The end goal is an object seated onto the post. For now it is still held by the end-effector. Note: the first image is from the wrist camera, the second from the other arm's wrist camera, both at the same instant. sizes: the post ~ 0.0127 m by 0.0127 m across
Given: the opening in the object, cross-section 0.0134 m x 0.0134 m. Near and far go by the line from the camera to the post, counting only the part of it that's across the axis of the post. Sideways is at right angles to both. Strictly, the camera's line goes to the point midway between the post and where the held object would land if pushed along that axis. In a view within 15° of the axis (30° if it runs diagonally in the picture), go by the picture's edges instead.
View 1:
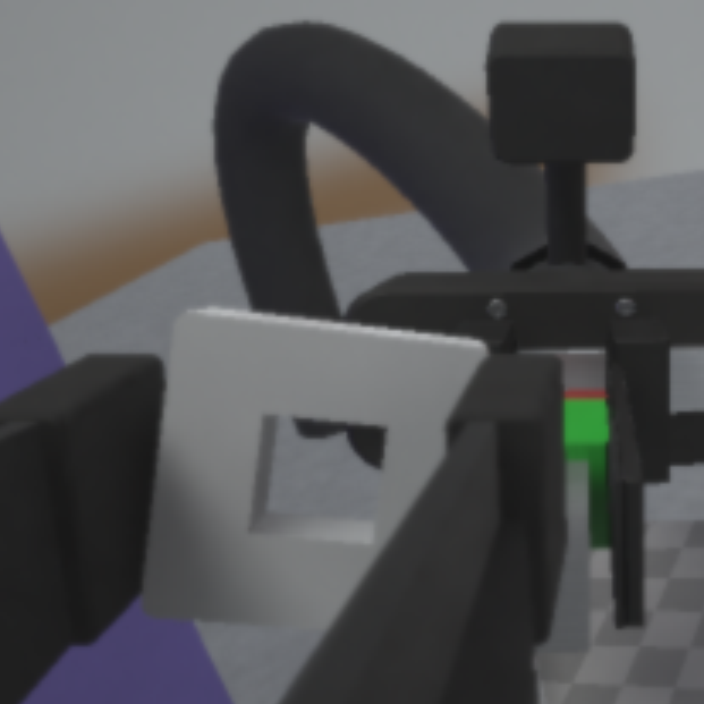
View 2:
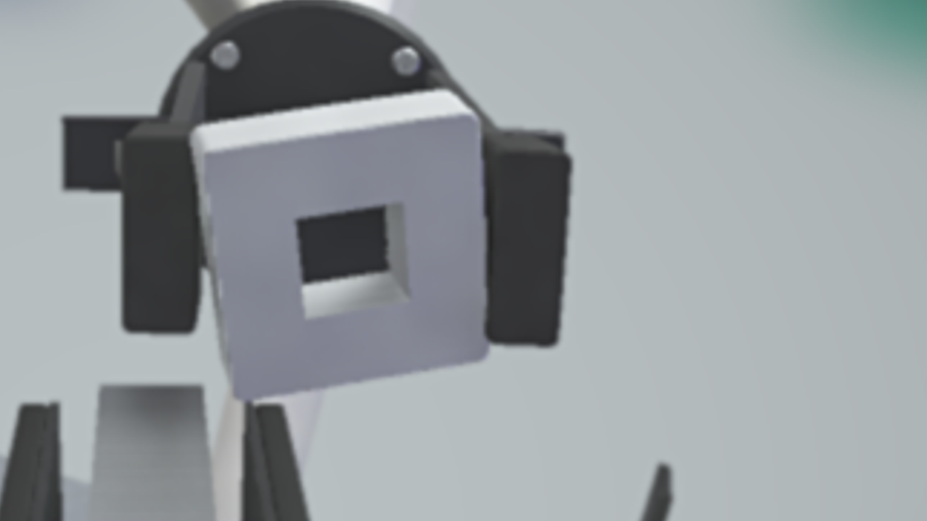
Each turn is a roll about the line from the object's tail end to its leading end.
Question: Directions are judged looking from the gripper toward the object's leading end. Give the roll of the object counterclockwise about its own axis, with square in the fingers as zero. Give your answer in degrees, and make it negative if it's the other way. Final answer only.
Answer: -8
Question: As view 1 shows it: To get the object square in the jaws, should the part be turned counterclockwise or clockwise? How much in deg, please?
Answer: counterclockwise, 8°
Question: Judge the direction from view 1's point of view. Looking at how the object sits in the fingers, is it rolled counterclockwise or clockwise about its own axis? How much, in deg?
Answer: clockwise, 8°
